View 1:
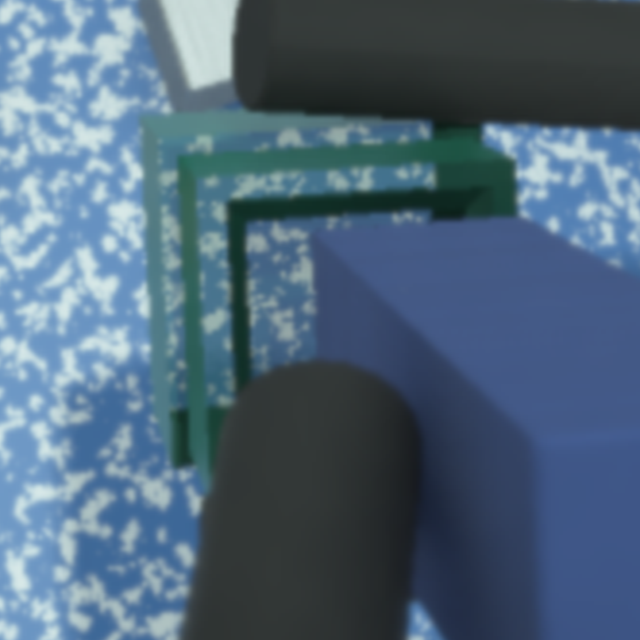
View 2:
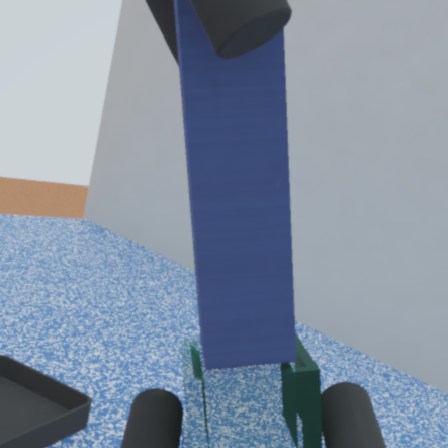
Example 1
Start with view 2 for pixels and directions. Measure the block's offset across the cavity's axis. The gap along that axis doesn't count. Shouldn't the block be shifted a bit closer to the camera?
No

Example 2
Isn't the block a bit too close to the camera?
Yes
